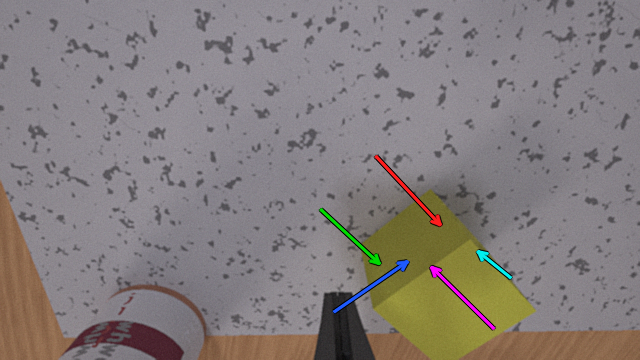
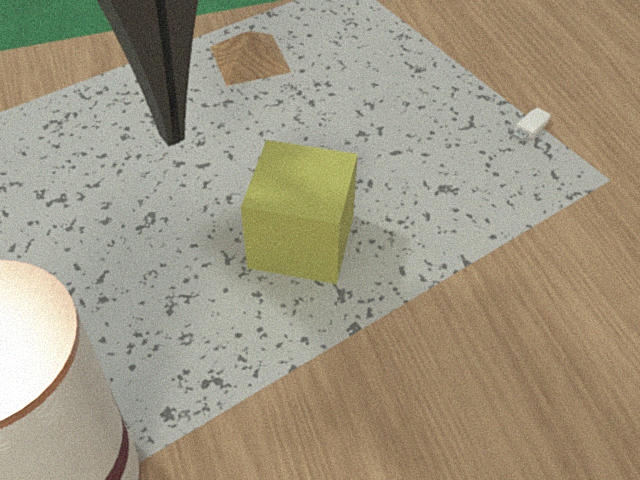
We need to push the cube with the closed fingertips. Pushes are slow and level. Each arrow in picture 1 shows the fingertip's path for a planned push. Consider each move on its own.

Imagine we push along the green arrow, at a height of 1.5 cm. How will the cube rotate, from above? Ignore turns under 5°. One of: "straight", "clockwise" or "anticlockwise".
anticlockwise

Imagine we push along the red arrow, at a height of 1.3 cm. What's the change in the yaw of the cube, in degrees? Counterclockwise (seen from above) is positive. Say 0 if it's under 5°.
-27
